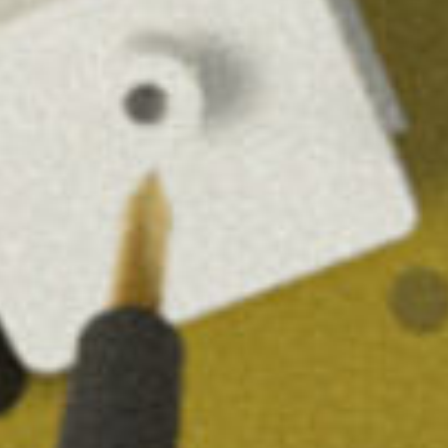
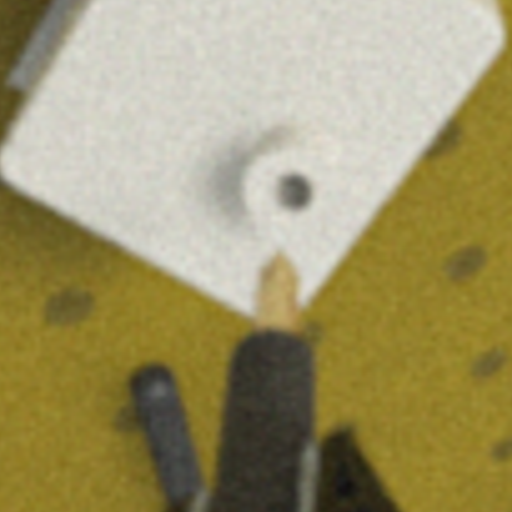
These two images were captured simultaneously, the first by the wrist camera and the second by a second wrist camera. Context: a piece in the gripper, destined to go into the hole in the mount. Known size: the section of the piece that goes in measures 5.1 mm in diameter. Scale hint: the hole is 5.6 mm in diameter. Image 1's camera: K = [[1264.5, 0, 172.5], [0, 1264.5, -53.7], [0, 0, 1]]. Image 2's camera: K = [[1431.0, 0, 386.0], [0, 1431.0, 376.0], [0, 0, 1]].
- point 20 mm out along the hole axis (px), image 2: x=286, y=272
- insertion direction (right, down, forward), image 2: [-0.02, -0.57, 0.82]
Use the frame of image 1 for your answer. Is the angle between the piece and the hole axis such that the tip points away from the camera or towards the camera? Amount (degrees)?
towards, 4°
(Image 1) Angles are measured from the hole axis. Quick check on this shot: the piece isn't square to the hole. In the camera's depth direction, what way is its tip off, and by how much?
Toward the camera, 4°
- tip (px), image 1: x=152, y=171
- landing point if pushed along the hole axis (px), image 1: x=153, y=109
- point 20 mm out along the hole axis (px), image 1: x=144, y=189
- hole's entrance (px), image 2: x=292, y=192
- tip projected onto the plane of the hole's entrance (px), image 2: x=285, y=192
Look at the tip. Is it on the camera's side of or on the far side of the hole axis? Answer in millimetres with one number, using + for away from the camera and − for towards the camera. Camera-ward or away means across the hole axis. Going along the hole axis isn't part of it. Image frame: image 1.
0.5
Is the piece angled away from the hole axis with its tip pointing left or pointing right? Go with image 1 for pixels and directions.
right
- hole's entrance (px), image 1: x=146, y=104
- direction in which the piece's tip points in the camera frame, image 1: [0.05, -0.36, 0.93]
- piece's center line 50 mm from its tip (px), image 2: x=264, y=488
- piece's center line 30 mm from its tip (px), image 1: x=128, y=366
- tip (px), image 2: x=280, y=251
